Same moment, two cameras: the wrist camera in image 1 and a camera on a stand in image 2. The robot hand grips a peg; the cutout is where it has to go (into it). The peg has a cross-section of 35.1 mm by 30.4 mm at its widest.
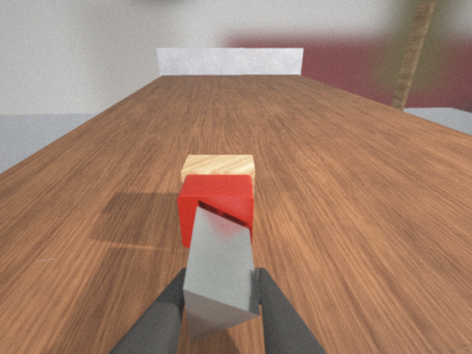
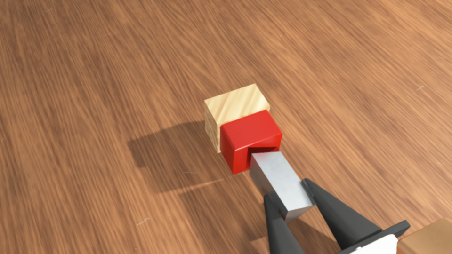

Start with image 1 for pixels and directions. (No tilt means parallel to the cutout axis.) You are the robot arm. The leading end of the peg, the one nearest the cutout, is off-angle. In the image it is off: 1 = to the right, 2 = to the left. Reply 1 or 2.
2
